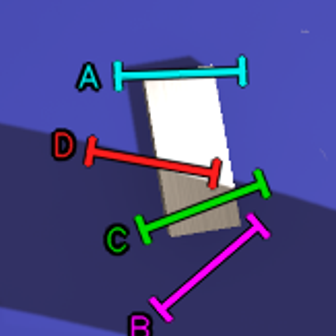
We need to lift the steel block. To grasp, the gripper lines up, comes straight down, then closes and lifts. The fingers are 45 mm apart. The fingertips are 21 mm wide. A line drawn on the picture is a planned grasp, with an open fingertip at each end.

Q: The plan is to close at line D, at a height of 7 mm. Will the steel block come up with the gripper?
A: No.
